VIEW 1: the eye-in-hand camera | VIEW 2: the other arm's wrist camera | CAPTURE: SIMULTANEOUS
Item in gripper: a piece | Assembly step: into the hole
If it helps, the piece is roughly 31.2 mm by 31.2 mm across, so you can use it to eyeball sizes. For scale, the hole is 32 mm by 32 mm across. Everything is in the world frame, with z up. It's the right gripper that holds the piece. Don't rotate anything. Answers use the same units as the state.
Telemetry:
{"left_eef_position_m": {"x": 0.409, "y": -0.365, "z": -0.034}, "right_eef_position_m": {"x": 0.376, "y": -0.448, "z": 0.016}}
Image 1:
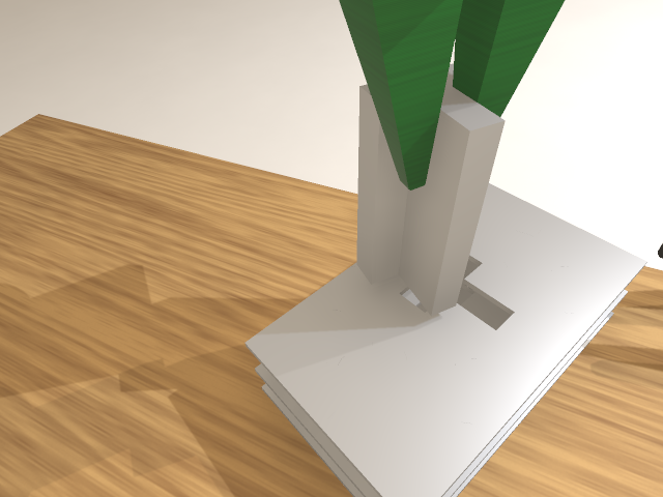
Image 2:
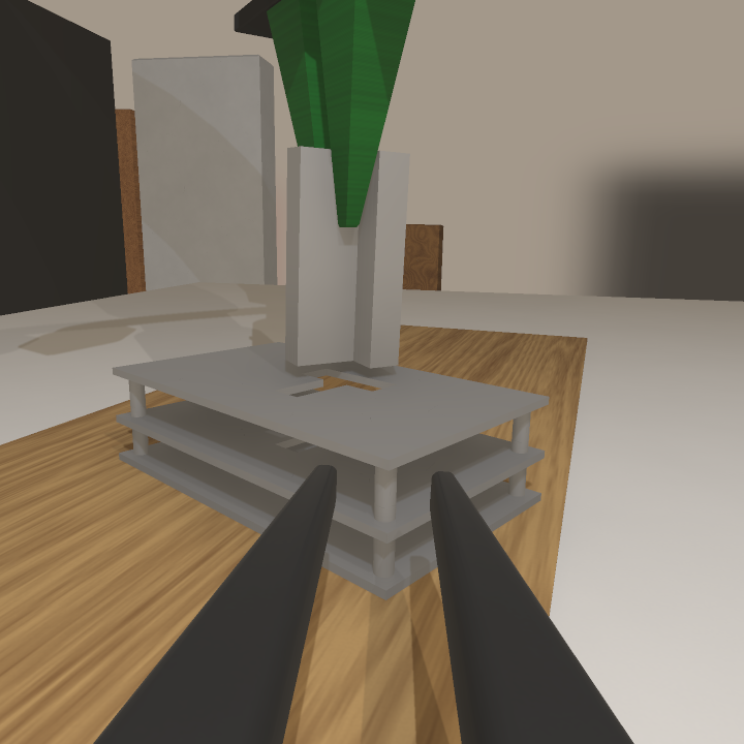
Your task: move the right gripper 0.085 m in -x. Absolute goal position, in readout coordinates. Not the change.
{"x": 0.291, "y": -0.448, "z": 0.016}
